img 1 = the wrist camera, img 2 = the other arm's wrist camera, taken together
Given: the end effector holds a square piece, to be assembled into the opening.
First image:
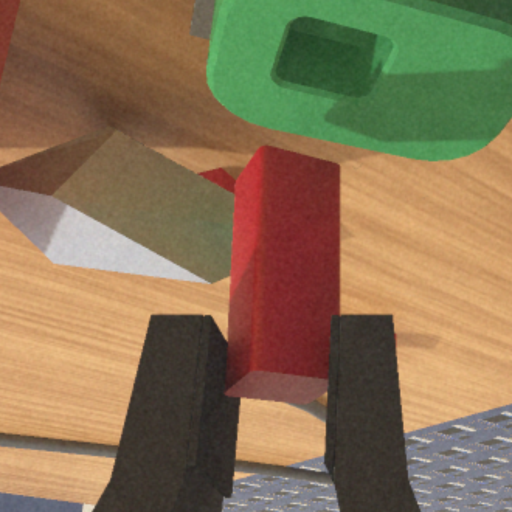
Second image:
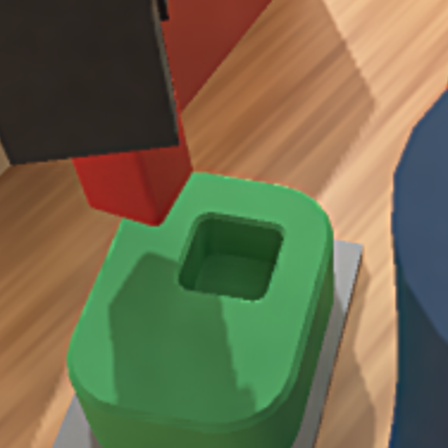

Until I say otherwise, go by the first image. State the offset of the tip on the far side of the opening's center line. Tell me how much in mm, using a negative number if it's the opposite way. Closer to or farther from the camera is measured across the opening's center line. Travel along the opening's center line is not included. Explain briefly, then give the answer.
The first image: tip at (287, 174), opening at (333, 63)
The second image: tip at (141, 185), opening at (231, 255)
Let g be the gap along the axis, d the offset away from the first image's camera, and s the offset to the right in the first image
s ≈ -5.1 mm
In the first image it looks 15.3 mm out along the axis: 0.77 g + 0.63 d + 0.02 s = 15.3
In the second image it looks -11.0 mm across the axis (right is positive): -0.98 d - 0.19 s = -11.0
Solving: g = 10.0 mm, d = 12.2 mm
=> +12.2
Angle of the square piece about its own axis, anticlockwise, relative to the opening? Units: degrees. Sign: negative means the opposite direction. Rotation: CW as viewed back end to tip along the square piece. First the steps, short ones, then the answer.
Across its tip, its midline runs from (246, 164) to (326, 184)
Matched to the opening, that would run from (245, 168) to (328, 181)
So it's rolled about 9° clockwise
=> -9
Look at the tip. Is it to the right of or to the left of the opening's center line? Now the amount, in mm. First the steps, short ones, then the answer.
Tip at (287, 174), opening at (333, 63)
Gap along the axis ≈ 9.9 mm
Pushed straight in, it lands at (291, 115)
Its miss has a component of 37.8 px to the left
Scale that way ≈ 7.4 px/mm
Offset = 37.8 / 7.4 = 5.1 mm
=> Left, 5.1 mm
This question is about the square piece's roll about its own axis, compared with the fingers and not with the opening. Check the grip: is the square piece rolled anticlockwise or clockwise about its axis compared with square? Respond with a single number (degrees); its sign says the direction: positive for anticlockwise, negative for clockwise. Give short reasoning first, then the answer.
Across its tip, its midline runs from (246, 164) to (326, 184)
Square in the fingers, that would run from (245, 176) to (329, 173)
So it's rolled about 30° clockwise
=> -30
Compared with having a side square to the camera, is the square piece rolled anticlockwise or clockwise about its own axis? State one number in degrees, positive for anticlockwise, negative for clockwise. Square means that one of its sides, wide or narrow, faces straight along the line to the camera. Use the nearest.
-21
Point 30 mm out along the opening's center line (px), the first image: (322, 269)
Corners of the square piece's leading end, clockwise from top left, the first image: (261, 143), (343, 164), (310, 202), (233, 184)
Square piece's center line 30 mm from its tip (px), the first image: (281, 383)
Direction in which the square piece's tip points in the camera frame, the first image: [-0.03, -0.93, 0.37]
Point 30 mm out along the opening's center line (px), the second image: (209, 115)
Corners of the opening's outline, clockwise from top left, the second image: (200, 213), (285, 228), (263, 300), (173, 284)
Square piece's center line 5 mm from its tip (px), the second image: (134, 164)
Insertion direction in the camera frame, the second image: [-0.04, 0.60, 0.80]
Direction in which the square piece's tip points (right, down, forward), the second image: [-0.01, 0.57, 0.82]
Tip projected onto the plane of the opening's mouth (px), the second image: (151, 227)
